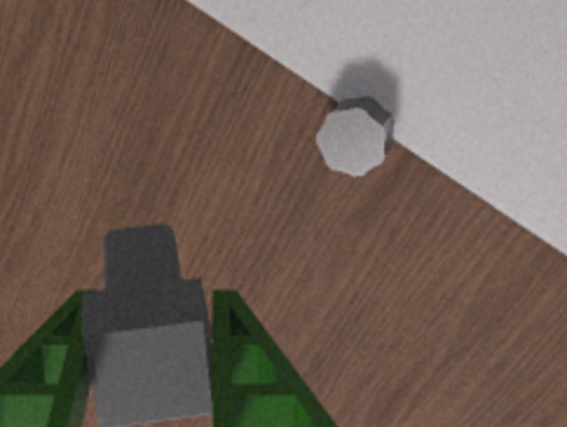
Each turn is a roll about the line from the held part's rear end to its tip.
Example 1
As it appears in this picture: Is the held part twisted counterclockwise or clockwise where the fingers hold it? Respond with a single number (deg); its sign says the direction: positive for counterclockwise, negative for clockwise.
+5
